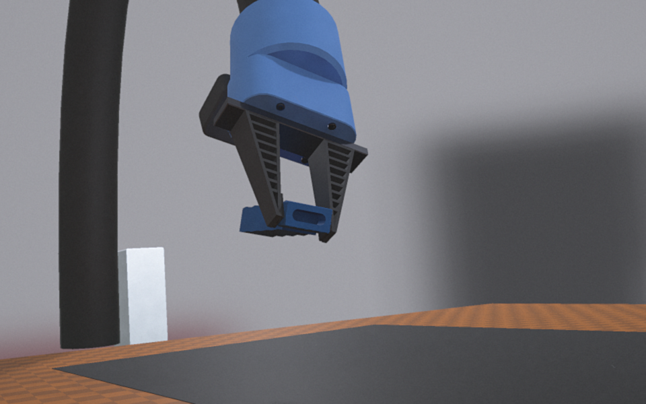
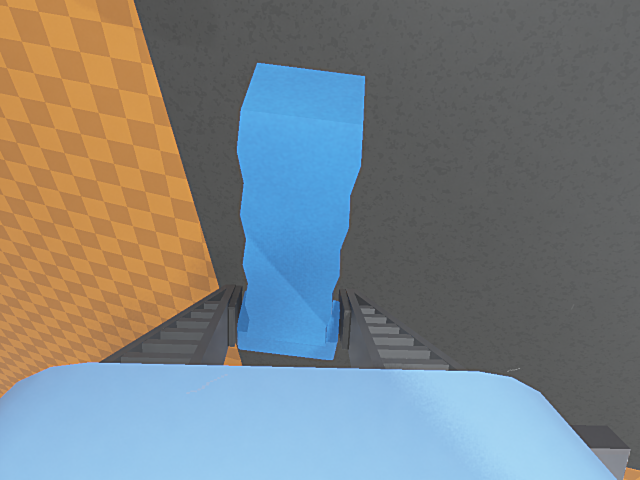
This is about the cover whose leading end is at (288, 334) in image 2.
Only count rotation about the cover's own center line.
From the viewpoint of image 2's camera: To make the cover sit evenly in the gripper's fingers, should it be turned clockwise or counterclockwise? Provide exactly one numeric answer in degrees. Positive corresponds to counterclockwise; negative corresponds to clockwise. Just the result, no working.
5
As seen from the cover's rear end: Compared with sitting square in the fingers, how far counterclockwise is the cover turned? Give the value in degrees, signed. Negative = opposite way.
-5
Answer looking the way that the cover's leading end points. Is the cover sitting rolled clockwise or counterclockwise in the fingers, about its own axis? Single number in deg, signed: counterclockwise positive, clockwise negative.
-5
